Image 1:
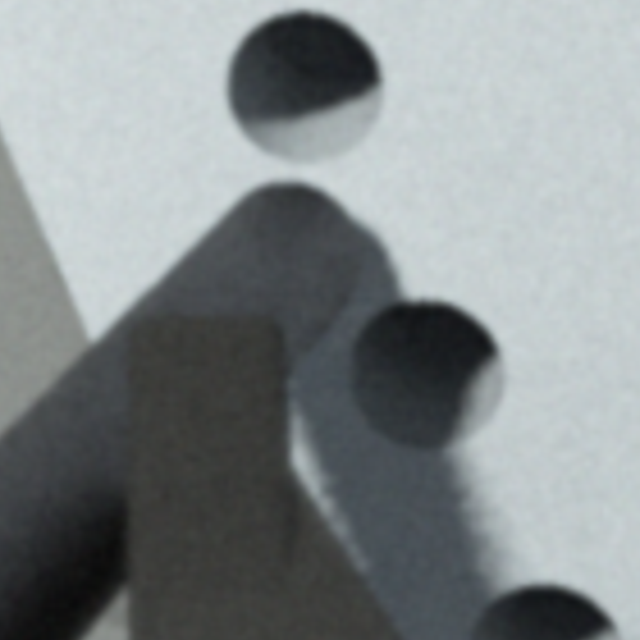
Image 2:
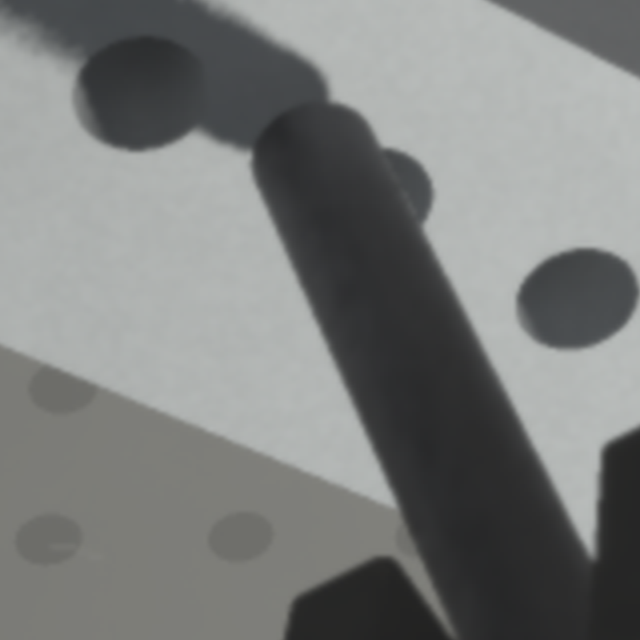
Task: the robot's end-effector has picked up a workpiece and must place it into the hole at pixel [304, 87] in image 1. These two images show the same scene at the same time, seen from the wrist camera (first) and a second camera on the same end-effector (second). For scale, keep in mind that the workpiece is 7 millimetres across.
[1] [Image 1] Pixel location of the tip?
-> [290, 253]

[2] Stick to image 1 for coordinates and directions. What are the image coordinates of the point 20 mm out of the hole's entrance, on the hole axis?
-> [267, 201]

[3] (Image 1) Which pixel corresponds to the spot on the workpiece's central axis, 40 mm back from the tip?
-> [63, 507]

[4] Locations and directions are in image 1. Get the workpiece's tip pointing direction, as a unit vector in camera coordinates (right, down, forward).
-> [0.24, -0.08, 0.97]

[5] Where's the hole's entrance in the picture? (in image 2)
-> [368, 201]

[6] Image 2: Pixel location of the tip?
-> [313, 156]

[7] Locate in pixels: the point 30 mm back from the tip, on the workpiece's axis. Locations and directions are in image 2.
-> [473, 491]

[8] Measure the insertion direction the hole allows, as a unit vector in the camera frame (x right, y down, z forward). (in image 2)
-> [-0.23, -0.51, 0.83]

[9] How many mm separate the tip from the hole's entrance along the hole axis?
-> 4 mm

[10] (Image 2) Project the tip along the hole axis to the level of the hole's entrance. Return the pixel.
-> [305, 117]

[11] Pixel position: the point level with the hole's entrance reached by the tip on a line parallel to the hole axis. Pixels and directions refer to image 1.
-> [296, 231]

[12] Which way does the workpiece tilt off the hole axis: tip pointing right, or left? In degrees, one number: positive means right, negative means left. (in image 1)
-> 8

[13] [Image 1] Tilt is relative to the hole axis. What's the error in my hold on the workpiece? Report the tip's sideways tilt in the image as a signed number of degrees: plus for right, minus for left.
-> 8°

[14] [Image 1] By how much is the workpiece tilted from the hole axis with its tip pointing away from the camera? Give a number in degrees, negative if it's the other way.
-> 1

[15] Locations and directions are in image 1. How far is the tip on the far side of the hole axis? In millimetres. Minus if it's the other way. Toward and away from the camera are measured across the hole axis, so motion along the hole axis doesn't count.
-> 7

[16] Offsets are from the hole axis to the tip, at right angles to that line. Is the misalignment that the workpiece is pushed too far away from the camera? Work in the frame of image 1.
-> Yes

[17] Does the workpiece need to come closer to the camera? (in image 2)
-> No.
